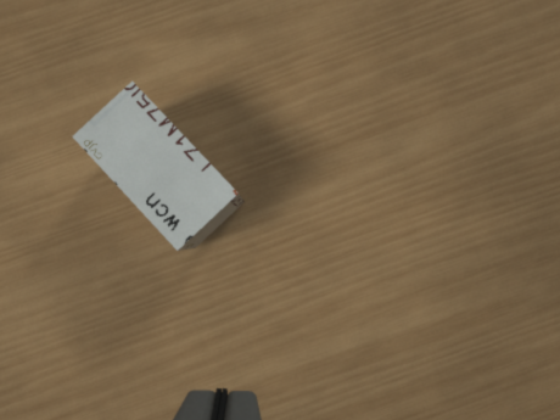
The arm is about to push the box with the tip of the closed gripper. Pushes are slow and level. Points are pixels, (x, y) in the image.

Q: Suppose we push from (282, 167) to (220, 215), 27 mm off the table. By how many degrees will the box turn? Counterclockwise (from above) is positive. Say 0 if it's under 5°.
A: -26
